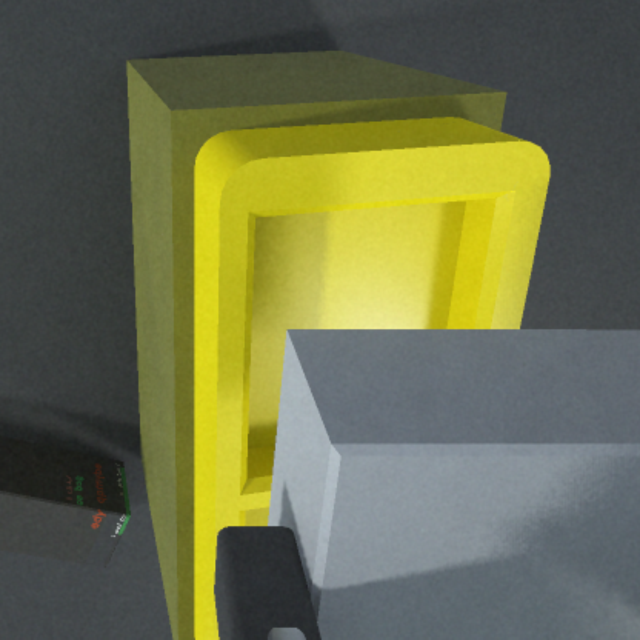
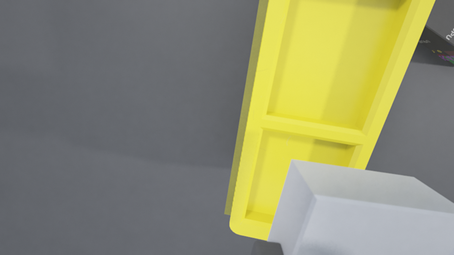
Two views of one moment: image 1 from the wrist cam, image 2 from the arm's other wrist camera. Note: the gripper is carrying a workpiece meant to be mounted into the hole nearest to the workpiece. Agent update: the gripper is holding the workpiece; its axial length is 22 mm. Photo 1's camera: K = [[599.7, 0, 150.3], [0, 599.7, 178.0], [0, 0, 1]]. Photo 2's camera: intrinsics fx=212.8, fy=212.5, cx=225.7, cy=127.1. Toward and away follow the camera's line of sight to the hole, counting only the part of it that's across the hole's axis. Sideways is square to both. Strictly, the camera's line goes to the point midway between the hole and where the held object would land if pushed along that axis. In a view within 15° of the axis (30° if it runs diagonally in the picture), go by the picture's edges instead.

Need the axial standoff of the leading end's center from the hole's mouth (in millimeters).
30.8
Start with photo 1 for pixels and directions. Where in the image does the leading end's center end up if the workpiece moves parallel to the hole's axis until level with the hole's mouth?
[335, 369]
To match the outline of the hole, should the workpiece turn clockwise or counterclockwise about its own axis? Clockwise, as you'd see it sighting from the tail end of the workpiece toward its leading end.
Counterclockwise
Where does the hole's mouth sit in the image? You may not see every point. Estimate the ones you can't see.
[369, 351]
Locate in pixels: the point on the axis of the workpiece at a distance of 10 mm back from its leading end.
[458, 558]
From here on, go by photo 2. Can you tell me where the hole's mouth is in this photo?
[295, 187]
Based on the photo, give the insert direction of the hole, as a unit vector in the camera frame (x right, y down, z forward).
[0.13, -0.33, 0.93]
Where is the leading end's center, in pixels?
[326, 229]
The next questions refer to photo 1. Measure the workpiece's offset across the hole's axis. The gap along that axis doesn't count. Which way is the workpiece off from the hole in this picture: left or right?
left
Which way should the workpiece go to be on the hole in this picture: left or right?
right
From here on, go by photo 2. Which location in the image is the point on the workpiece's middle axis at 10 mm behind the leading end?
[339, 250]
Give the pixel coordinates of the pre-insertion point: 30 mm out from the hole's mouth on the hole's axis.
[307, 230]
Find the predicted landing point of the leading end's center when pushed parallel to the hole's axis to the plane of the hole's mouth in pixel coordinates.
[309, 185]
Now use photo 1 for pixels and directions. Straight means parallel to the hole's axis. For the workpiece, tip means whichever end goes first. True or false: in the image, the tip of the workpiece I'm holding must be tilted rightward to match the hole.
False
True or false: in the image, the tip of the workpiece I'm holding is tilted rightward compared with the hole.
True
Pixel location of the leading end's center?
[425, 495]
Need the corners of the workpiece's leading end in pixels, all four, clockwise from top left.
[291, 330], [627, 331], [533, 627], [261, 628]
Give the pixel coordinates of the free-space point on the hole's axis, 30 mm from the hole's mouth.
[467, 468]
